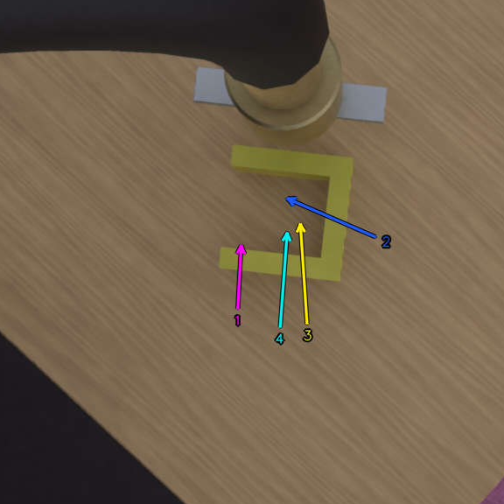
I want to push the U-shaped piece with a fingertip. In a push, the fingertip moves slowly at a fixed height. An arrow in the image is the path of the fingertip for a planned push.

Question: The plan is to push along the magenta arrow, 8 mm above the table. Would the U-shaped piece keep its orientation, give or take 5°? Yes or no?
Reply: No
